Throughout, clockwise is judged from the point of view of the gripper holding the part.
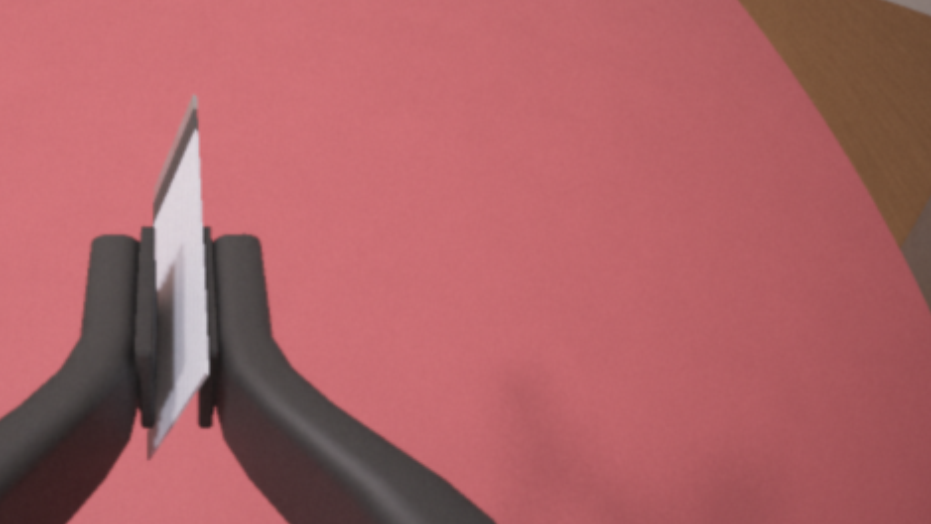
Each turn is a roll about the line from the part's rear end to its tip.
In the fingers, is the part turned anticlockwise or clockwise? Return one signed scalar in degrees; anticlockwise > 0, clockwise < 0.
-19
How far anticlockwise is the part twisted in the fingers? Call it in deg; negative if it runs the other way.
-19
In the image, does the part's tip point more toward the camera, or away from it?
away
